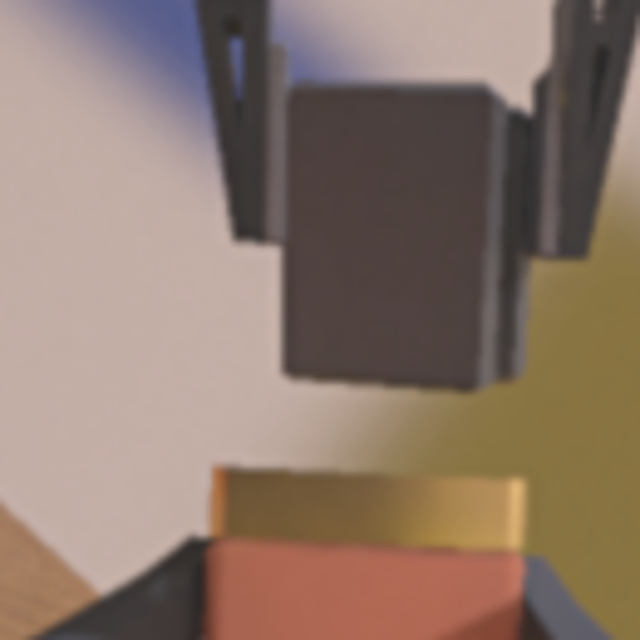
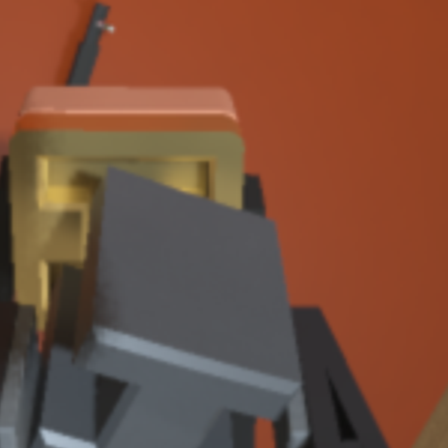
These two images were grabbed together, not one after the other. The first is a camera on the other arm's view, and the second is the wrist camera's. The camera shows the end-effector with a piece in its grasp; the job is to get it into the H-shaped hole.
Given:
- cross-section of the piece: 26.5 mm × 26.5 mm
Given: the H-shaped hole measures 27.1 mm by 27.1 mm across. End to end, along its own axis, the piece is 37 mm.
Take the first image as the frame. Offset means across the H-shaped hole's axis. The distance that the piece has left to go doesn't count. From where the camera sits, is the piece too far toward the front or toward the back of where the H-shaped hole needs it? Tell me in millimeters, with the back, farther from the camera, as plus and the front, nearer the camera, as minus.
+3.6 mm
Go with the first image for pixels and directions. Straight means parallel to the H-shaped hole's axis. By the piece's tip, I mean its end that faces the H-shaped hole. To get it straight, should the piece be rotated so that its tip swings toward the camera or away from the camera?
Toward the camera
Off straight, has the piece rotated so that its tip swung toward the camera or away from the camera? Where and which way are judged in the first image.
Away from the camera
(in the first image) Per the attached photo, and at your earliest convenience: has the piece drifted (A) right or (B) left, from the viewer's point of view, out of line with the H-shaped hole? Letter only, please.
A
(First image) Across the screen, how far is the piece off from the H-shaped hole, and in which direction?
5.1 mm to the right
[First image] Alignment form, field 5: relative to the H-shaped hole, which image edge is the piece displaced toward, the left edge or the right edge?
Right edge
